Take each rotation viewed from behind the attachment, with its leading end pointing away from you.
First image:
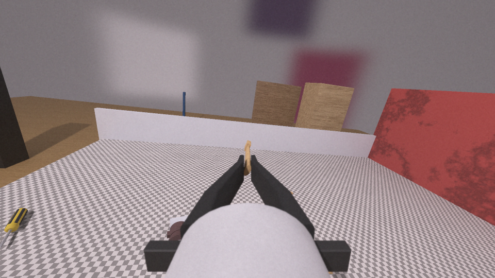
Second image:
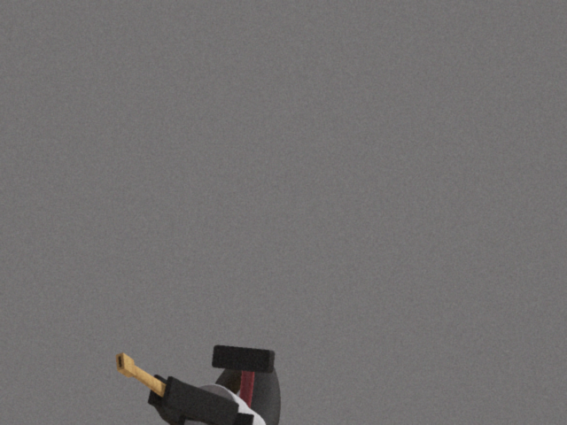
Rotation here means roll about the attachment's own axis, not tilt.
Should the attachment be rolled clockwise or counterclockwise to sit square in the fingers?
Counterclockwise

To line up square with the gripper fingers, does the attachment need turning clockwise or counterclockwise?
Counterclockwise

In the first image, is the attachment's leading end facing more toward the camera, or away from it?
Away

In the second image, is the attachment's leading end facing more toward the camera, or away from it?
Toward
